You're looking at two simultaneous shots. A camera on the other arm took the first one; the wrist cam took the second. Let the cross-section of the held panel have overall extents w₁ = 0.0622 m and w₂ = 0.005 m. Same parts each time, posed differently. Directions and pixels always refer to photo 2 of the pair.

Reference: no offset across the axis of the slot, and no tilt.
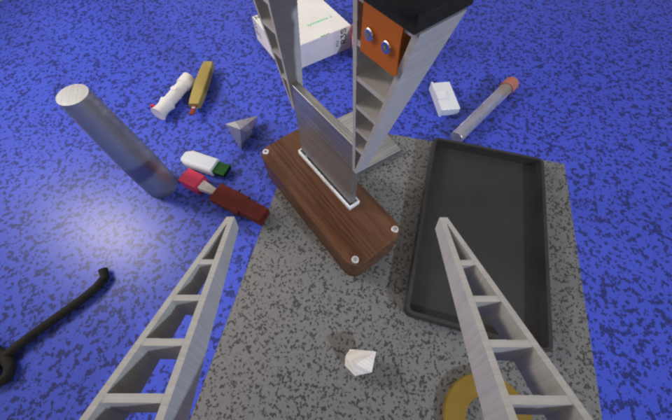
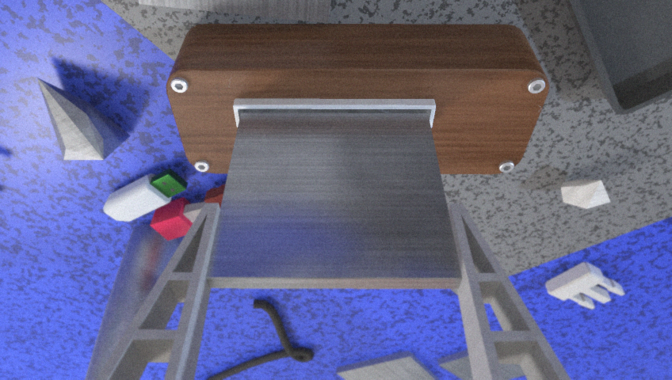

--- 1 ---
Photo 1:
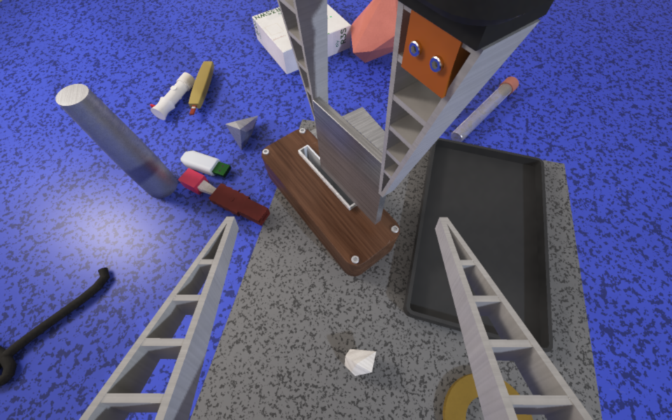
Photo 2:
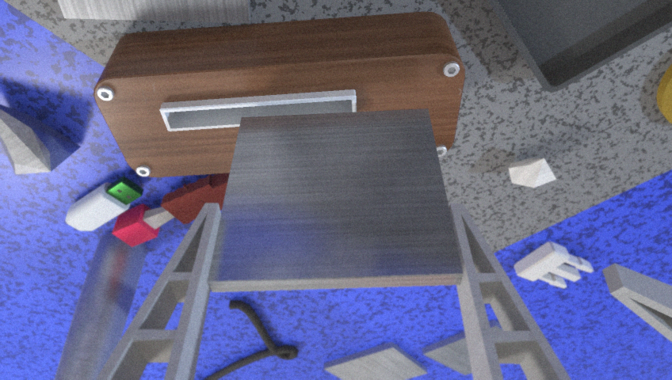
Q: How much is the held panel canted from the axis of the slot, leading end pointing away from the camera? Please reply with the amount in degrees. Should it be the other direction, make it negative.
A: 0
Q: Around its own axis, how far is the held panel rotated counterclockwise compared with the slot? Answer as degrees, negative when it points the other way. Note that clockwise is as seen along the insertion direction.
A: 0
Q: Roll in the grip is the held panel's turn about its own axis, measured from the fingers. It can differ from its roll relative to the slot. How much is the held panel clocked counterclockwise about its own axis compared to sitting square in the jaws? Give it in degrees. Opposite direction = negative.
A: 4
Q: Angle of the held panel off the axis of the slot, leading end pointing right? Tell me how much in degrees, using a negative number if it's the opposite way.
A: 2
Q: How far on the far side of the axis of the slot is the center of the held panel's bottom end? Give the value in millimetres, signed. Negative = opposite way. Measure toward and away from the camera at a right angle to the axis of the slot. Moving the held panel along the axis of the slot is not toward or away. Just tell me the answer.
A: -4.0

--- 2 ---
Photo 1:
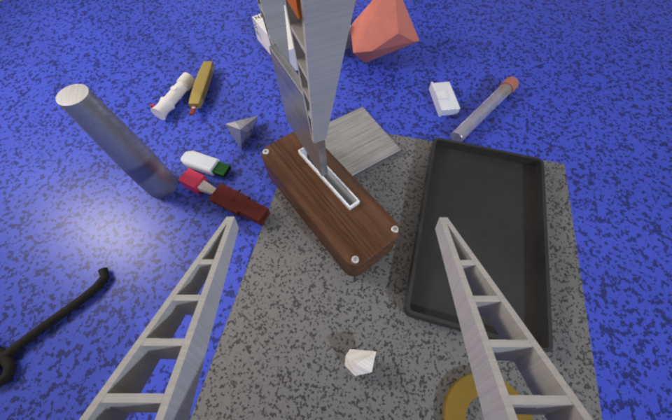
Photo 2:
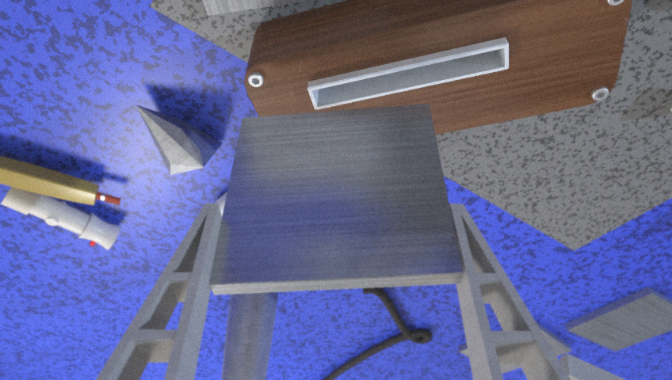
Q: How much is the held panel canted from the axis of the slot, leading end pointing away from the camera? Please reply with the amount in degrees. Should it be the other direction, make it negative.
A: -1
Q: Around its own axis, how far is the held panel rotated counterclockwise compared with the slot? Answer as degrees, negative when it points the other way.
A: -9
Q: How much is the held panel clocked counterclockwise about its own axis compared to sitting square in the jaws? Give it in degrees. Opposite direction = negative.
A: 6
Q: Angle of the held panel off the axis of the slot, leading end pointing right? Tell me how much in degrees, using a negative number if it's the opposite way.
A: 0
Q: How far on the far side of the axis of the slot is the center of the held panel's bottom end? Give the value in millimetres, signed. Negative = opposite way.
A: 4.5

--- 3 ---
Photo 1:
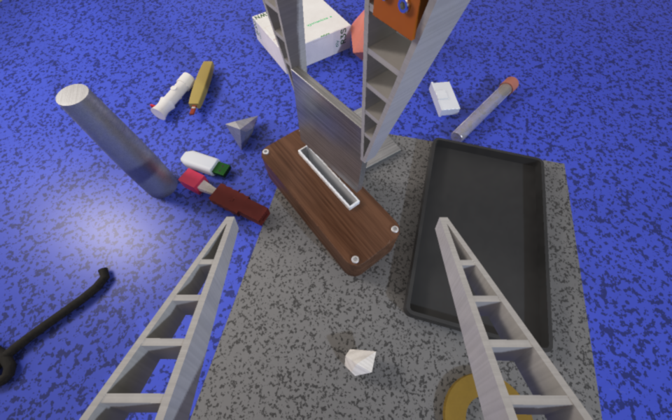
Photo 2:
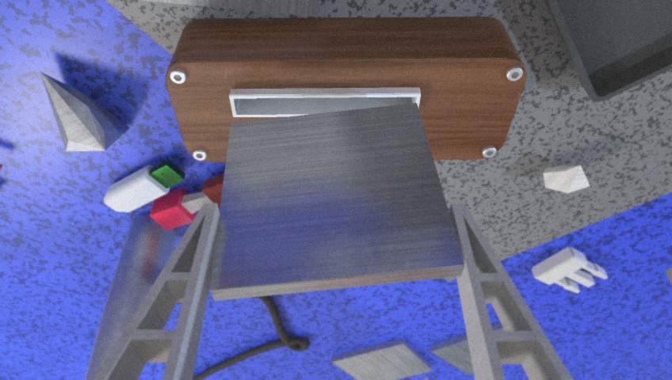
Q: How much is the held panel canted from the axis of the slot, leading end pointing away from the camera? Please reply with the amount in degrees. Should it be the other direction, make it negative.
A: 0
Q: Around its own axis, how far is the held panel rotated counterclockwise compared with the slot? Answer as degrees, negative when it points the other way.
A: 5
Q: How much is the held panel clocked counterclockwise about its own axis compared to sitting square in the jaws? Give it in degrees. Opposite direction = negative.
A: 5
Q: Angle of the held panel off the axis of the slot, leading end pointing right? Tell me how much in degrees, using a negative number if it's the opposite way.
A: -3
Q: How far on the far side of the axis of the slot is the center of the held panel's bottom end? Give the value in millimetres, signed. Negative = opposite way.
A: -3.2

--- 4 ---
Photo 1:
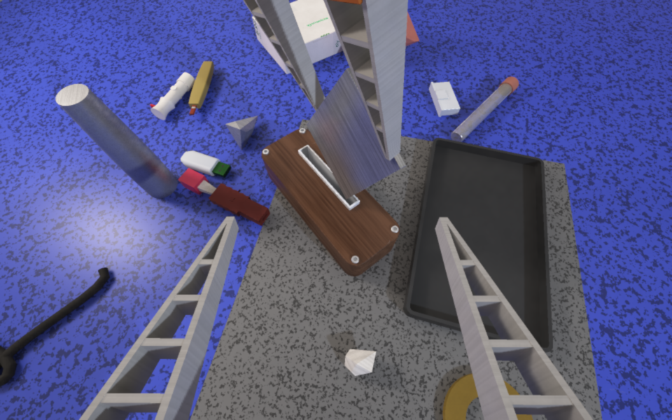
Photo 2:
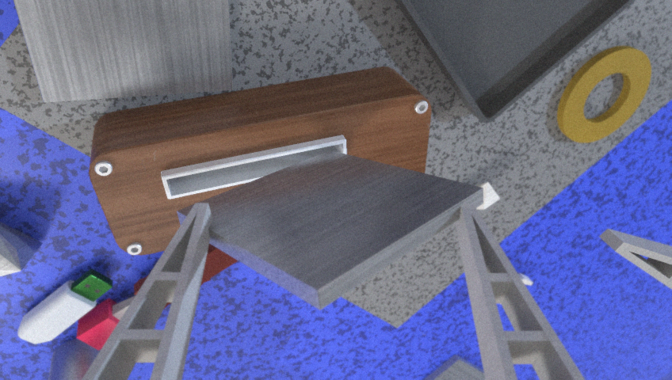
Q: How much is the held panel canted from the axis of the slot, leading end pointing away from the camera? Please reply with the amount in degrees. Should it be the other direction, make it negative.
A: 9
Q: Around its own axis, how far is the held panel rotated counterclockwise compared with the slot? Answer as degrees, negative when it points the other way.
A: -3
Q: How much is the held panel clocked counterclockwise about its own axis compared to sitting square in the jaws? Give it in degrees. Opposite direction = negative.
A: 8
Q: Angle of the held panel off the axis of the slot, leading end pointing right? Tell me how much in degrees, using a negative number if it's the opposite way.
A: -27
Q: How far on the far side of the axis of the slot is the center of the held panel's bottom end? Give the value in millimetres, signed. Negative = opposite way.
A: -3.1

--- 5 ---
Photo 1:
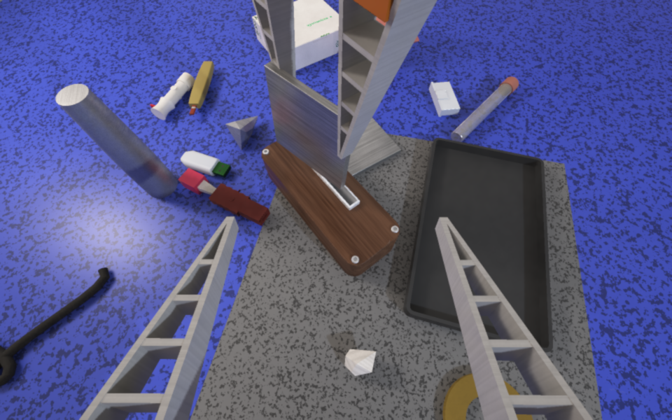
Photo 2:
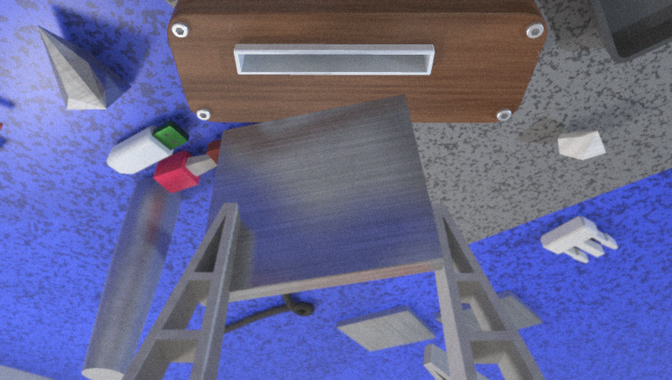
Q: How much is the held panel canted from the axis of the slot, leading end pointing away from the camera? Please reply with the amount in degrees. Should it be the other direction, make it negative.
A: 3
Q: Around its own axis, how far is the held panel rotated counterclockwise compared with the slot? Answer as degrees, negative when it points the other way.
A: 12
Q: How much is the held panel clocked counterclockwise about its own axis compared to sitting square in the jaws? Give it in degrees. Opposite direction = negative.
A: 12
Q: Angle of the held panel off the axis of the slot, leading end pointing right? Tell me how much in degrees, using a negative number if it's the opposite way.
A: -2
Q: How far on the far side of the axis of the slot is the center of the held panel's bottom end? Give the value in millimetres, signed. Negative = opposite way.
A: 10.6
